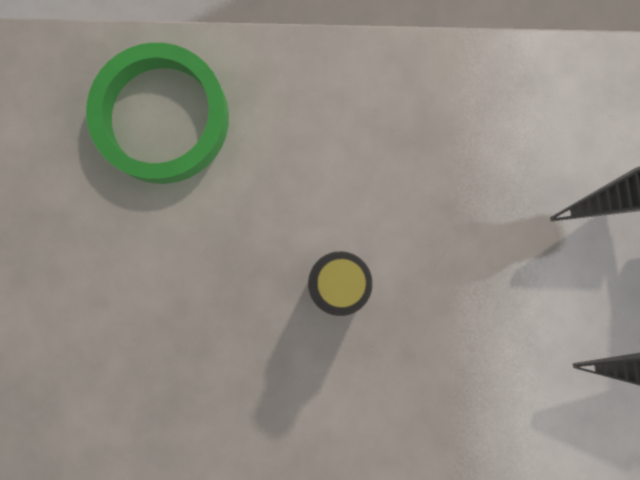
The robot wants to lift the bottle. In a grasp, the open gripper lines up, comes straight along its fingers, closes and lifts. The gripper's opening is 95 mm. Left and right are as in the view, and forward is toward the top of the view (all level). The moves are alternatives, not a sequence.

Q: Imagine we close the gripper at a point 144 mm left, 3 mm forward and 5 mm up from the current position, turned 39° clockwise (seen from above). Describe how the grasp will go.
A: It's held firmly, and lifts cleanly.

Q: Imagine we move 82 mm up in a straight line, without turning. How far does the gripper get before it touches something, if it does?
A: All the way

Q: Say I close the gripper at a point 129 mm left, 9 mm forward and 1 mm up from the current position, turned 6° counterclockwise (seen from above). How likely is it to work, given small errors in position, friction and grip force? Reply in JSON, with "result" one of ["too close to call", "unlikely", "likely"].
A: {"result": "unlikely"}

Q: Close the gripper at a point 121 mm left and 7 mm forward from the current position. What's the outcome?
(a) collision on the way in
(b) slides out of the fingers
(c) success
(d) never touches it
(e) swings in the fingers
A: d
